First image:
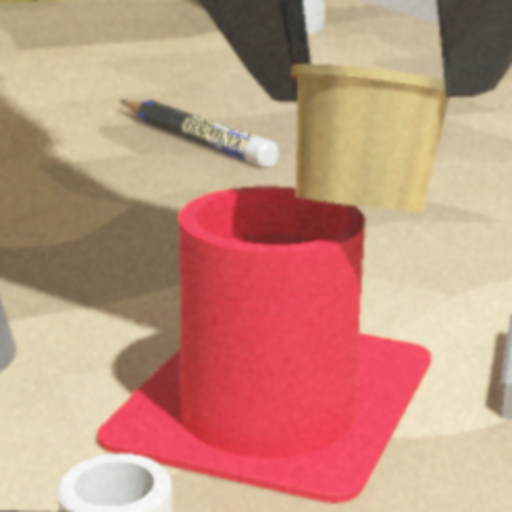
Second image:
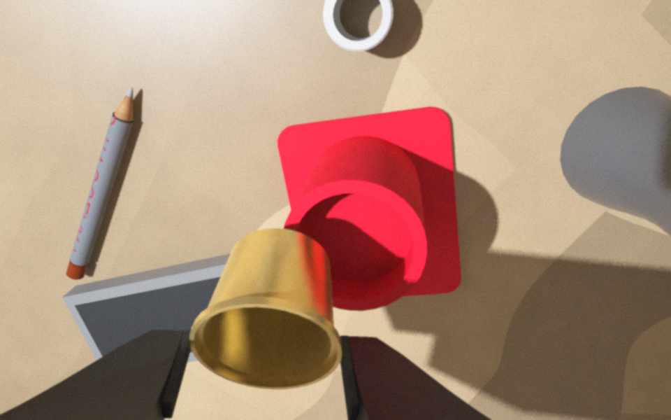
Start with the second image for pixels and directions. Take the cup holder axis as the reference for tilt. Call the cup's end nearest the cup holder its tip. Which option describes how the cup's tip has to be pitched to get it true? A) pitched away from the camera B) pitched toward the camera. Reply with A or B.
A
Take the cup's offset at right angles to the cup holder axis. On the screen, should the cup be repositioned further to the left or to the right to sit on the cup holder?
It should be repositioned further to the right.
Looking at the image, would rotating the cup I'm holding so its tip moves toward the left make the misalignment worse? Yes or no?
Yes
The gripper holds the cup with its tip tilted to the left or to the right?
The tip is tilted to the left.
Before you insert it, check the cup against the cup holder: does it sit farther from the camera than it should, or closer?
Farther
